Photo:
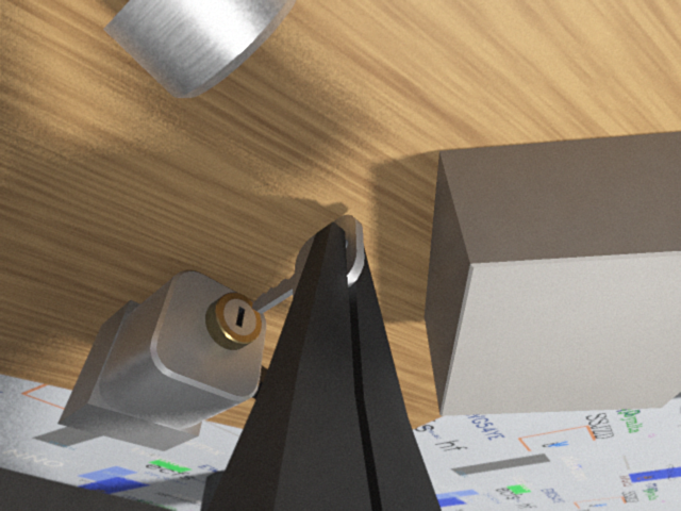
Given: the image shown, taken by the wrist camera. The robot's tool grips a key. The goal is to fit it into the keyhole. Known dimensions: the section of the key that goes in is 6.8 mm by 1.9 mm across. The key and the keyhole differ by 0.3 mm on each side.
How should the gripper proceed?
It's lined up and straight, so slide it straight in.
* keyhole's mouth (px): (240, 316)
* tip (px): (254, 307)
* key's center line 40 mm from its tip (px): (345, 248)
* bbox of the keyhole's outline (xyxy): [235, 306, 245, 328]
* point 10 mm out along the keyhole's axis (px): (259, 304)
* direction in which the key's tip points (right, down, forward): [-0.73, 0.46, 0.51]
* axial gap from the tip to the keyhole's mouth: 8 mm
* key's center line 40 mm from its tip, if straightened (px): (345, 248)
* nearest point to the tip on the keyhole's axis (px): (255, 307)
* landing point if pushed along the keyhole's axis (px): (240, 316)
